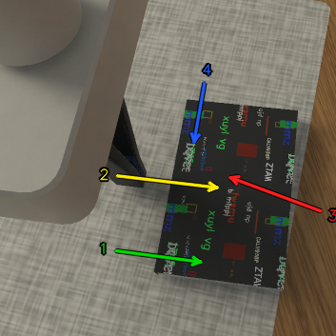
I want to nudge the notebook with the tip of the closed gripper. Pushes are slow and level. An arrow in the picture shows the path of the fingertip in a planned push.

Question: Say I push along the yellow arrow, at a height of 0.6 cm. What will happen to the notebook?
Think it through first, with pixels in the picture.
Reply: The push goes from [117, 175] to [216, 187].
In the picture, it goes mostly right.
The center of mass is at [230, 188].
The push's line passes through the center of mass.
Pushing right, through the center of mass, slides it with almost no turn.
Answer: It slides along with almost no turn.
